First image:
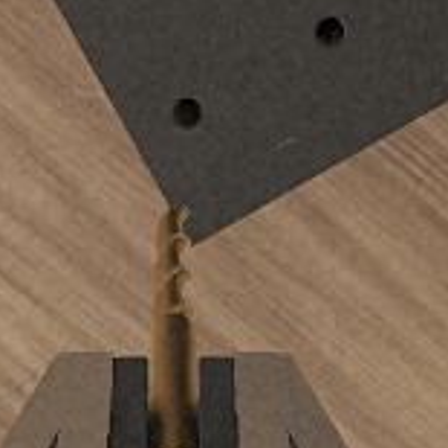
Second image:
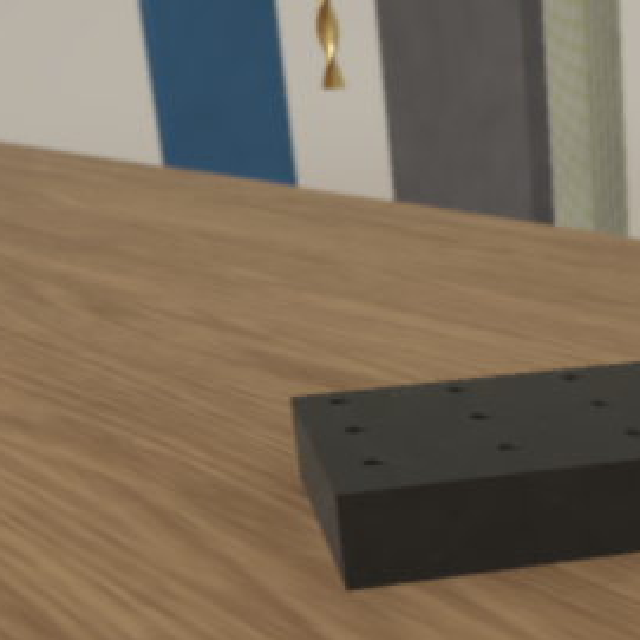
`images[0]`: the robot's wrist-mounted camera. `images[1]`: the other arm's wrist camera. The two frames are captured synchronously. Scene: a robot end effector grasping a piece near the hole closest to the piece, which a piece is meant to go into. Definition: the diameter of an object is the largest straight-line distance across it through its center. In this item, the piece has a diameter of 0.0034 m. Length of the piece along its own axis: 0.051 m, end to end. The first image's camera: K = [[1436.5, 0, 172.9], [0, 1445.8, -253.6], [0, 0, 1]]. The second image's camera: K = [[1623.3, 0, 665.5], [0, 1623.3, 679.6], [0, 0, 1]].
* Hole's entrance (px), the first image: [188, 112]
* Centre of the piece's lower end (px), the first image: [173, 216]
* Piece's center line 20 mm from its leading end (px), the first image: [173, 293]
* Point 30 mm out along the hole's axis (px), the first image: [190, 177]
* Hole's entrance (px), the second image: [375, 461]
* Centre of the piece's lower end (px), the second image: [333, 89]
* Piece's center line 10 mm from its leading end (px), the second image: [326, 18]
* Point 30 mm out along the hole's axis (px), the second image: [355, 277]
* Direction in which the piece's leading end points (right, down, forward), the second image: [0.03, 0.92, 0.40]
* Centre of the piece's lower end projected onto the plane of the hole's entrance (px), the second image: [373, 454]
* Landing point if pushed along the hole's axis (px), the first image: [173, 80]

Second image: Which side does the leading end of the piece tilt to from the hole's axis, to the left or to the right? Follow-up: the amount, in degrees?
0°

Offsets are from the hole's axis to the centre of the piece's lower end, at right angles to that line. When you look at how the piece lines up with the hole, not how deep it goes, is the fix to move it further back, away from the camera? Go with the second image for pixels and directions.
No

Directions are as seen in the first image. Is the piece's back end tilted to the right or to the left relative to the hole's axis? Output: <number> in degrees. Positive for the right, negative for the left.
0
